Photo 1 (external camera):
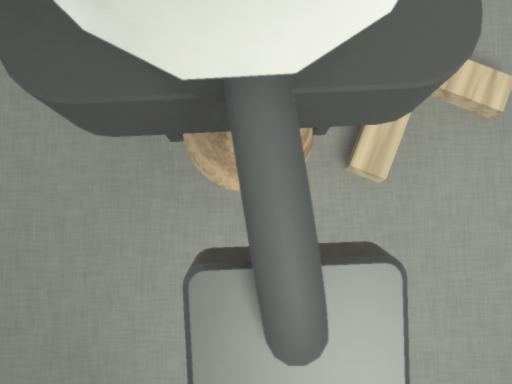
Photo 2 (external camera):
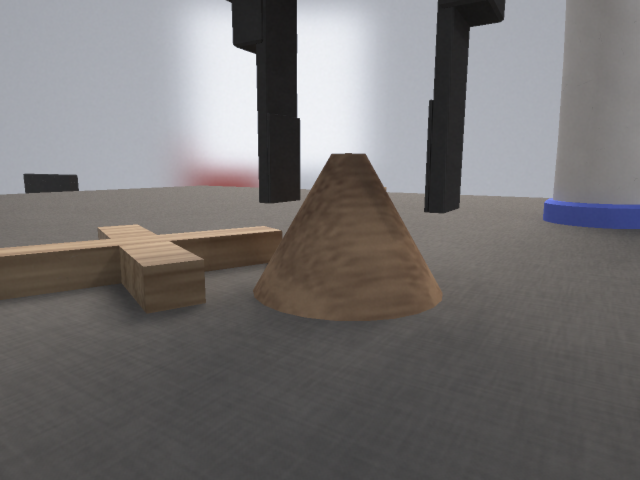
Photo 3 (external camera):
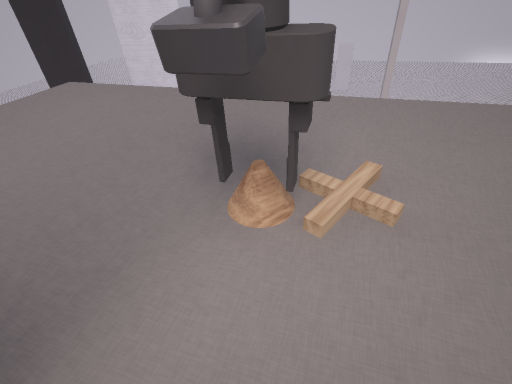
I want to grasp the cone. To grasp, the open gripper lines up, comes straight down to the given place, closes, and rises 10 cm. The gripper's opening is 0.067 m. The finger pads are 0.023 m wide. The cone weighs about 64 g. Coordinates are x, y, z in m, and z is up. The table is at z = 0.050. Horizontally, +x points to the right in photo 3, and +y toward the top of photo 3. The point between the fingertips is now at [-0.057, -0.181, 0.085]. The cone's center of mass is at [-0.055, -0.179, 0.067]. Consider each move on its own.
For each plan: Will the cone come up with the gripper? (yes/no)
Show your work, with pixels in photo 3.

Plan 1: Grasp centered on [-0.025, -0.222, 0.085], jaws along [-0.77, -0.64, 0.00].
Open fingertips: [265, 219] and [314, 188]
Their height above the table: 0.035 m
Way in: clear.
Between the pads: nothing. They close 0.023 m to the side of it.
Answer: no

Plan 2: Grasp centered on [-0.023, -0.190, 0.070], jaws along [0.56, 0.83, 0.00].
Open fingertips: [274, 213] and [304, 180]
Their height above the table: 0.020 m
Way in: clear.
The fingers overlap it by 0.010 m from their tips.
They only catch its edge, so the first finger pushes it aside.
Answer: no
